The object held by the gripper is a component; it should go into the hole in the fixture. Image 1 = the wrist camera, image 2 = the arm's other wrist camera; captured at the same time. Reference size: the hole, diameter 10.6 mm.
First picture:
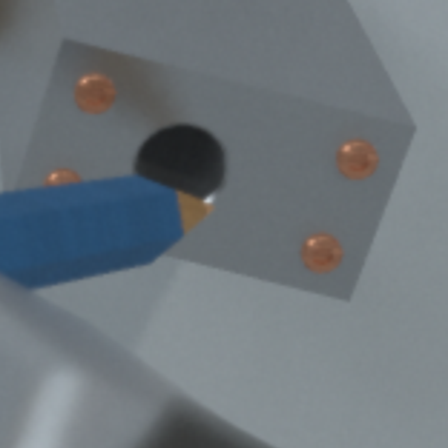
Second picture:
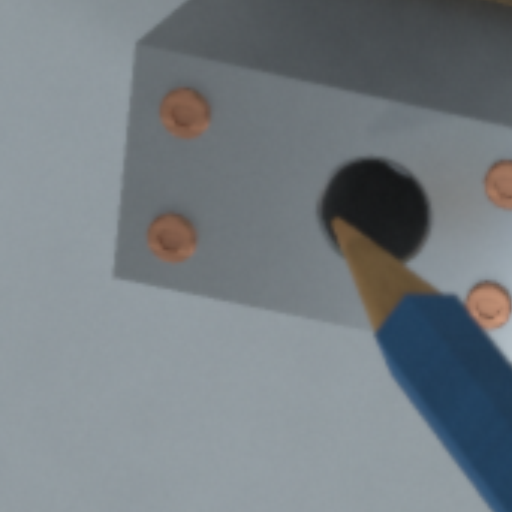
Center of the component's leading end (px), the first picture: (209,207)
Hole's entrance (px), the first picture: (180,168)
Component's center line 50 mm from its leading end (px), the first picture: (43,236)
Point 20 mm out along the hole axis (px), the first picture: (200,234)
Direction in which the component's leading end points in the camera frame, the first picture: [0.51, -0.05, 0.86]
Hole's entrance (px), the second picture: (374,213)
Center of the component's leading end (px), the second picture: (337,222)
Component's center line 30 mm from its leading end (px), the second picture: (457,378)
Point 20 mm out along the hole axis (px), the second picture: (348,261)
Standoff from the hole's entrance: 9.1 mm
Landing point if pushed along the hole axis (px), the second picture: (349,201)
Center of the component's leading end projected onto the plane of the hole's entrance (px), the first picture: (200,178)
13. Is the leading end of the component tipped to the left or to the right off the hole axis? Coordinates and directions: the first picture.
Right
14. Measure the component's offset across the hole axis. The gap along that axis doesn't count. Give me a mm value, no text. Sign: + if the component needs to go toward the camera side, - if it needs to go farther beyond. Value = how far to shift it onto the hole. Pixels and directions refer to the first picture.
1.9
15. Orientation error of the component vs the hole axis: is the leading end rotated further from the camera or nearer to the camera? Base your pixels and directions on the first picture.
Further
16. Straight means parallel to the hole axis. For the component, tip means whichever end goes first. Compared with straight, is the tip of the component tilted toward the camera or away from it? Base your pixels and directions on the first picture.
The tip is tilted 25.9° away from the camera.
